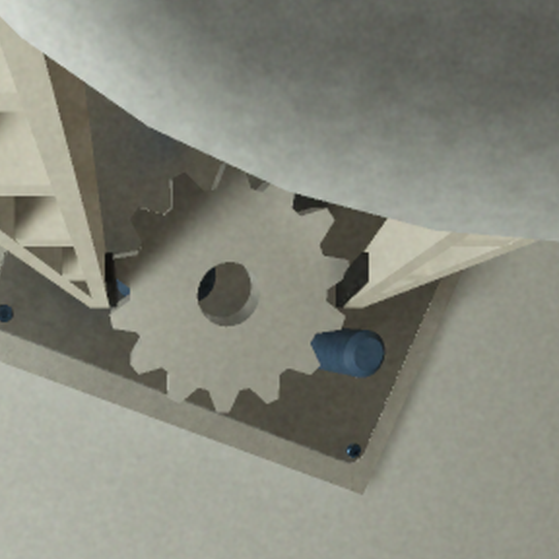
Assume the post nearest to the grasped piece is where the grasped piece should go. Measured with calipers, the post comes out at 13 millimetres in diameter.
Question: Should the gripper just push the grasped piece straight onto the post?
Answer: Not yet. Swing the grasped piece's rear end 6° toward the top of the picture and 16° further from the camera, pivoting on its leading end. Shift the grasped piece 3.0 mm toward the top of the picture and 1.8 mm nearer to the camera. Then guide it straight on.
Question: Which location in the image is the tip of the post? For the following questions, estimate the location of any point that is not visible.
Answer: [194, 275]
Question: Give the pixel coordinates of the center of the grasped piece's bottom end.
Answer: [222, 287]
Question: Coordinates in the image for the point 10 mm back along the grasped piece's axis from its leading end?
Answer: [226, 292]
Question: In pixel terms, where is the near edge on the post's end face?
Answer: [177, 275]
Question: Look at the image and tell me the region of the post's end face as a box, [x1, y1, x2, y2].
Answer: [177, 256, 211, 294]
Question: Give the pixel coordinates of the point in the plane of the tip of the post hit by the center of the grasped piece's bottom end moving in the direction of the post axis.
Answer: [201, 287]
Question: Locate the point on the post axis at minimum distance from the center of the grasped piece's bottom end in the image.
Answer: [214, 274]
